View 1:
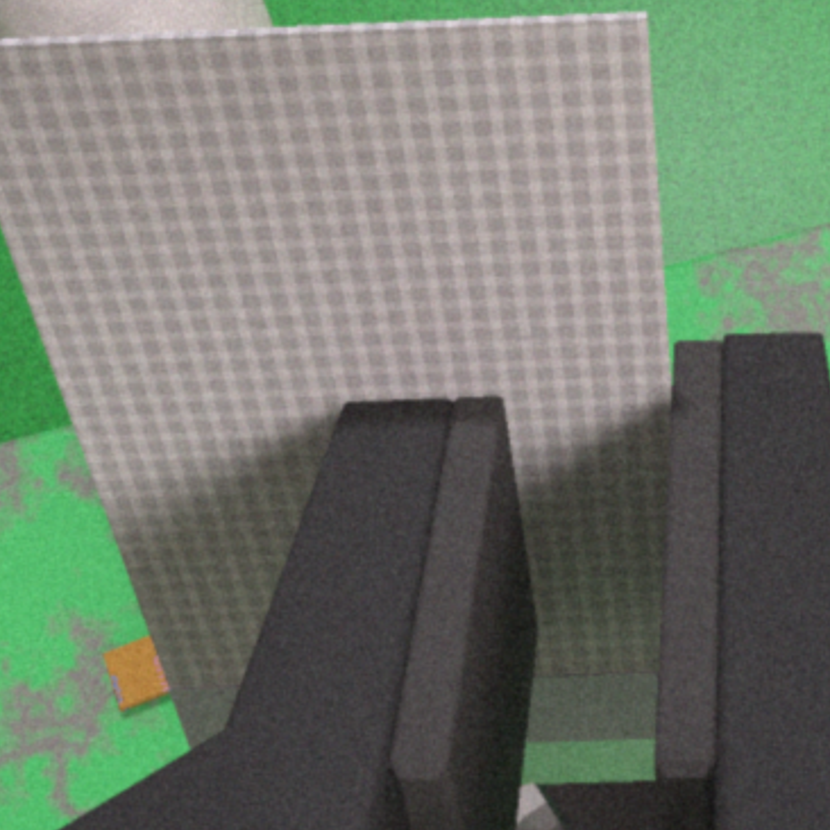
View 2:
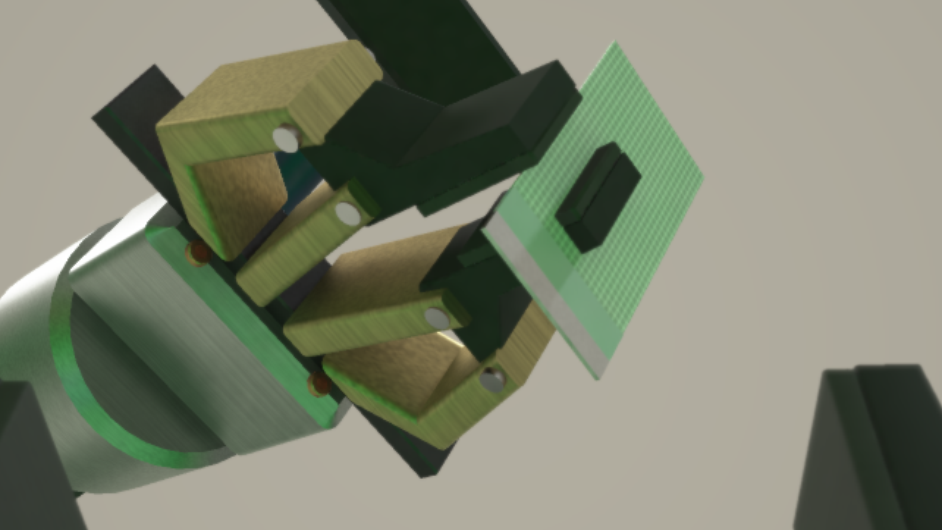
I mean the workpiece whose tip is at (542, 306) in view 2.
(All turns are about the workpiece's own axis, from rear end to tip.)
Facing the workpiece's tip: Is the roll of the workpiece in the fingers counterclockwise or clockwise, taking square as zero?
clockwise
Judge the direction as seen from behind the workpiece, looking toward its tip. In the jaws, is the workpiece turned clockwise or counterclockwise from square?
counterclockwise
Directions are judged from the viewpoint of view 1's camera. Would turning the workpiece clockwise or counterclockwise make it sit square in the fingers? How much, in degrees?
2 deg clockwise
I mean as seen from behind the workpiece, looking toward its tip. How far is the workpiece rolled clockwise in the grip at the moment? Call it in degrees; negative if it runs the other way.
-2
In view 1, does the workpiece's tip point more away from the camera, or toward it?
away
